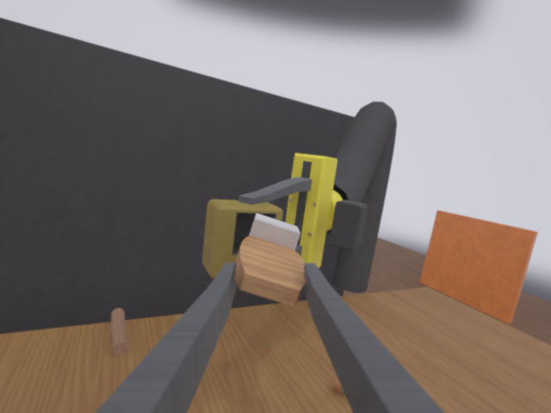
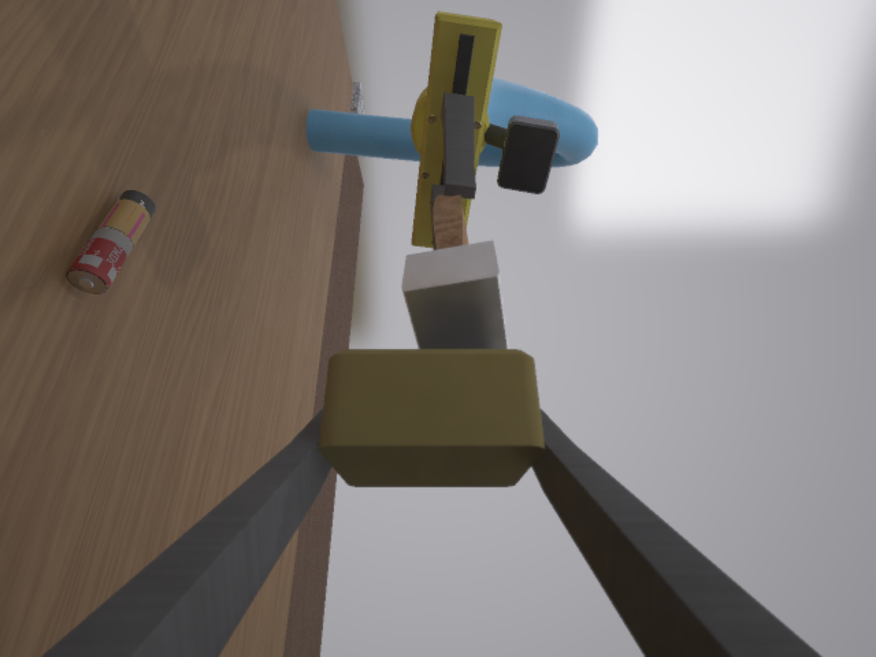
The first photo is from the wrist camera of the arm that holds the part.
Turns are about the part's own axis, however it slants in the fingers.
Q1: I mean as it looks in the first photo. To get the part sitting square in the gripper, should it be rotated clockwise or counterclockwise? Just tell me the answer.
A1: Counterclockwise
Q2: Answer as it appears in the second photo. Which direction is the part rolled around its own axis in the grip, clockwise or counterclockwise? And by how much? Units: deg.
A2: 18.4° counterclockwise
